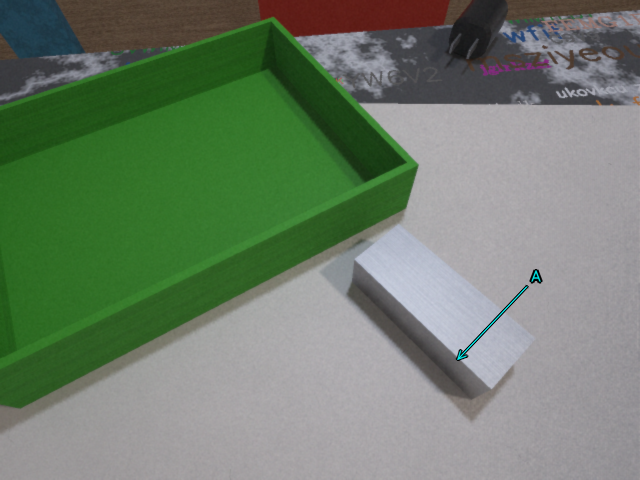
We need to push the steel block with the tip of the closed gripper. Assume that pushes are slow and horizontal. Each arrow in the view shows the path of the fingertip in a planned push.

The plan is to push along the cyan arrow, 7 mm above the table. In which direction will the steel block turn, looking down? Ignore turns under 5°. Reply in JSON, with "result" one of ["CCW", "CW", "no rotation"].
{"result": "CW"}
